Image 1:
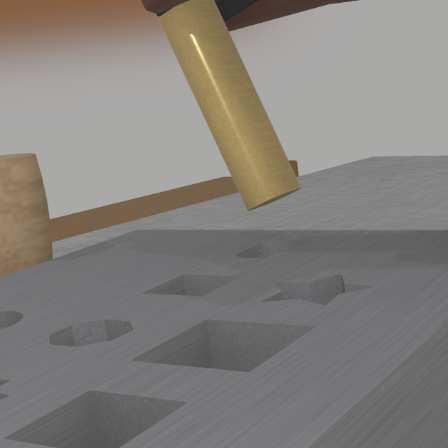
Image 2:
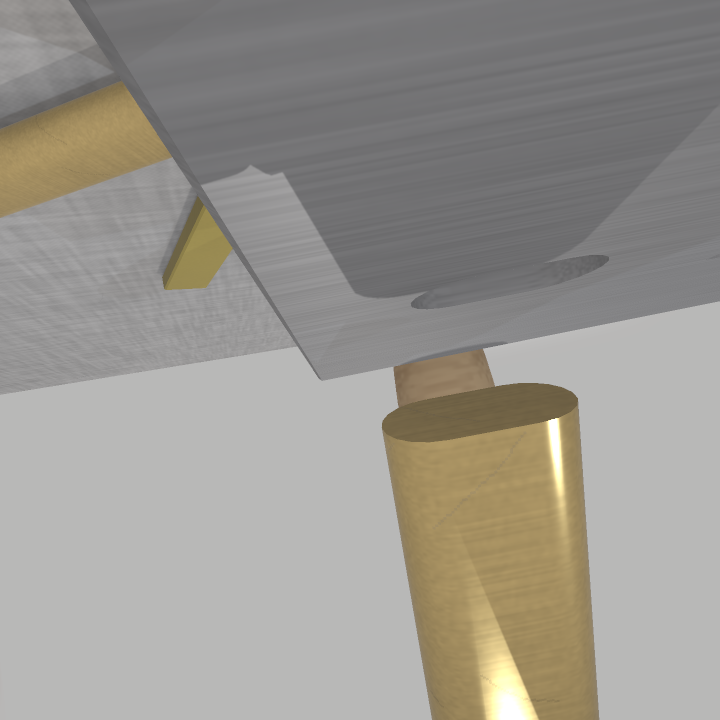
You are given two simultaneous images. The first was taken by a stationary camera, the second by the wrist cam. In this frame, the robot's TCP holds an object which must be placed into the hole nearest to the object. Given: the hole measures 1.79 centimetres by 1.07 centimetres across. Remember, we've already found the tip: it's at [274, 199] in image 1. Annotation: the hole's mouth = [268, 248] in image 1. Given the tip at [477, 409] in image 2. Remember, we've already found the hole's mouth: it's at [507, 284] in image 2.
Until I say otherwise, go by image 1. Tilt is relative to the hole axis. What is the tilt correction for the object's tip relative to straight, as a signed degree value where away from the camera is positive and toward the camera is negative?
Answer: +12.3°

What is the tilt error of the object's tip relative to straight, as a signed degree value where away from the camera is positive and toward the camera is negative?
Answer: -12.3°

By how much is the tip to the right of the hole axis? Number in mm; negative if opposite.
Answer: 2.8

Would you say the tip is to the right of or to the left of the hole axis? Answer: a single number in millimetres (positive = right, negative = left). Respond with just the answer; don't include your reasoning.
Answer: 2.8

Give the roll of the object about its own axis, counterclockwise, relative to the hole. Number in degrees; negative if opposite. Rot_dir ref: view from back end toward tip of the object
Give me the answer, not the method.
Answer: 0.8

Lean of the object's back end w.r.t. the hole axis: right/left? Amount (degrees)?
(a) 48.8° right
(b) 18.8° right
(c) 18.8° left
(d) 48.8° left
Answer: c

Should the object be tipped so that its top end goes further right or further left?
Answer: right

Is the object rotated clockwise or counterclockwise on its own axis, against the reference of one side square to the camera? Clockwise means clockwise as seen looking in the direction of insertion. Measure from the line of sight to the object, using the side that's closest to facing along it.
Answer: Clockwise

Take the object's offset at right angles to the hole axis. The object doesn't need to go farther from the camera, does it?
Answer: No, it doesn't.

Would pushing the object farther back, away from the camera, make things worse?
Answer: Yes
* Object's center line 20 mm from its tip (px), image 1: [238, 120]
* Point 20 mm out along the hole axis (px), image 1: [258, 161]
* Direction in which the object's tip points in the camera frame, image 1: [0.42, 0.91, 0.01]
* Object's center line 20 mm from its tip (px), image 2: [500, 600]
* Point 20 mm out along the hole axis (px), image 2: [561, 506]
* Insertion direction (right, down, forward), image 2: [-0.20, -0.97, 0.12]
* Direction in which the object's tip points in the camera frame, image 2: [-0.17, -0.95, -0.26]
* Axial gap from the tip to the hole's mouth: 10.5 mm
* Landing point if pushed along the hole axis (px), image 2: [451, 295]
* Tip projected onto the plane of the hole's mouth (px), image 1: [279, 243]

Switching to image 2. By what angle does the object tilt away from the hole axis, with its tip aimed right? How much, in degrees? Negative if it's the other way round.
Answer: 6.6

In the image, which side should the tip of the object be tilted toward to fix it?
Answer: Left

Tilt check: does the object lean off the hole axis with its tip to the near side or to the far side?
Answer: Near side
